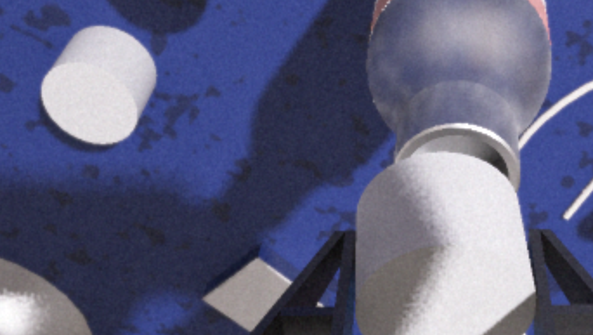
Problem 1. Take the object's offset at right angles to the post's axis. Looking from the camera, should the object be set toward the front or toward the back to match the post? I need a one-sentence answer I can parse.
It should be set toward the back.
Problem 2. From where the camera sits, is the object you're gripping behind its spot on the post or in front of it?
In front
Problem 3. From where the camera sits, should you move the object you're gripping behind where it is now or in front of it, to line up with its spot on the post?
Behind
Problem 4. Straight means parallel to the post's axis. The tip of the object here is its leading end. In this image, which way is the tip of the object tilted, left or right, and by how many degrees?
Left, 5.0 degrees
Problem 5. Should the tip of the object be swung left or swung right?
It should be swung right.
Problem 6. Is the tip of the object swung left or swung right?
It's swung left.
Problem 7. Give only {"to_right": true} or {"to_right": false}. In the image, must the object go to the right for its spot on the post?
{"to_right": true}
